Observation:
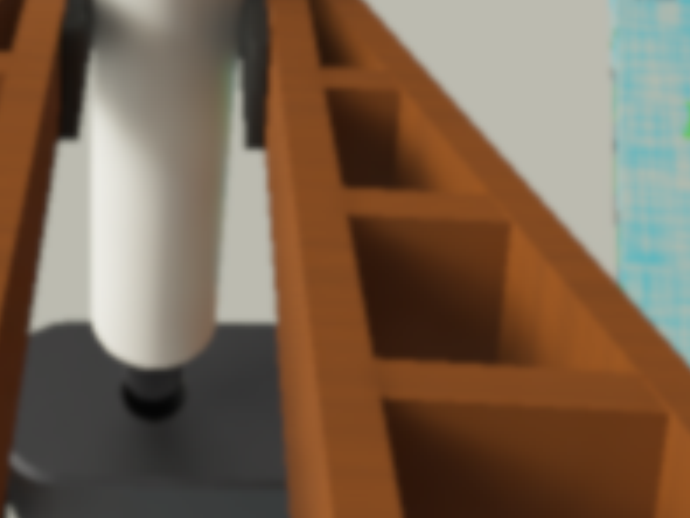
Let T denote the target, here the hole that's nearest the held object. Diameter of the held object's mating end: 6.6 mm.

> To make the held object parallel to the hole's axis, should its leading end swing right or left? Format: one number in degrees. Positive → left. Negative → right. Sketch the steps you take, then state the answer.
Leading end at [152, 372]
50 mm back along its center line: [164, 73]
If it were straight, that would be at [129, 74]
The difference has a component of 34.9 px right
At about 10.8 px/mm, that's 34.9 / 10.8 = 3.2 mm
Its rear end leans asin(3.2 / 50) = 4° that way, so its leading end points left
=> -4
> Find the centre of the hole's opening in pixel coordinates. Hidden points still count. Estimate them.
[154, 391]
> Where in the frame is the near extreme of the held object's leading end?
[154, 400]
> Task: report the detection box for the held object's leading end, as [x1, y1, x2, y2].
[122, 346, 181, 400]
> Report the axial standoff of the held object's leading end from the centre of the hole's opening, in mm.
6.0 mm
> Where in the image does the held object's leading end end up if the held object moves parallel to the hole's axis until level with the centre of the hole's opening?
[154, 401]
